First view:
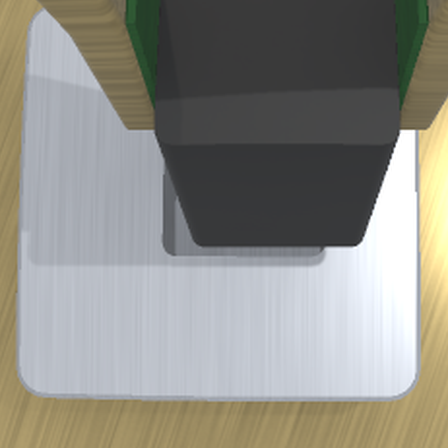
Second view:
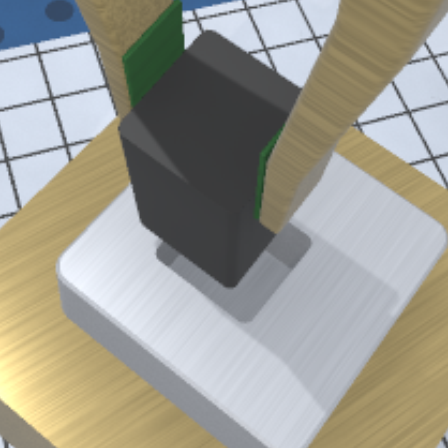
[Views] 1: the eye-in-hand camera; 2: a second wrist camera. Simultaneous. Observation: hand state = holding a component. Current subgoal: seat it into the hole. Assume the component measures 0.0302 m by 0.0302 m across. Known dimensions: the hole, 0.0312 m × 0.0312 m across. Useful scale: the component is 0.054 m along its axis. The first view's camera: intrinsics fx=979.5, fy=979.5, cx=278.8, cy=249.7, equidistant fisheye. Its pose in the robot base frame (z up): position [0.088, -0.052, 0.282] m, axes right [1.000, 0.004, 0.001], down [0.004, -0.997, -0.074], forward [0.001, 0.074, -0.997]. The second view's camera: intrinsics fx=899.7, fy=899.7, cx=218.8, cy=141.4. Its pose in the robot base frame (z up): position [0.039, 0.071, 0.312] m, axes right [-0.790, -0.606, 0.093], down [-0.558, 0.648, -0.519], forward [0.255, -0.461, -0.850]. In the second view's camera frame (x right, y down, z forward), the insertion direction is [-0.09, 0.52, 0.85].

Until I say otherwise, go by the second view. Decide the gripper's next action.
Swing the component's upper end 3.7° right and 8.0° to the far side, pivoting on its leading end. Shift the component 5.8 mm right and 2.9 mm to the near side. Then push it straight in.
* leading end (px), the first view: [277, 164]
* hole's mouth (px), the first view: [244, 175]
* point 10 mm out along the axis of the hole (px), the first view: [242, 167]
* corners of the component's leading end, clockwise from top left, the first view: [195, 86], [360, 86], [364, 247], [191, 247]
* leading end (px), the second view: [220, 210]
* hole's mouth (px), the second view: [234, 247]
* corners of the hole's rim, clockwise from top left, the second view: [223, 175], [315, 241], [246, 327], [151, 254]
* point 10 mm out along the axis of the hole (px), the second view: [238, 231]
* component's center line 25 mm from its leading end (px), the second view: [220, 172]
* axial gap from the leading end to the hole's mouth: 13.4 mm
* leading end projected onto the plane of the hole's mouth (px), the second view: [215, 233]
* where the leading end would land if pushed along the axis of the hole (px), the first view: [277, 175]
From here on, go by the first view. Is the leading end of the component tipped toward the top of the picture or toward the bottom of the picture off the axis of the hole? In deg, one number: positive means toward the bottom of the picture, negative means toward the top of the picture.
8.8
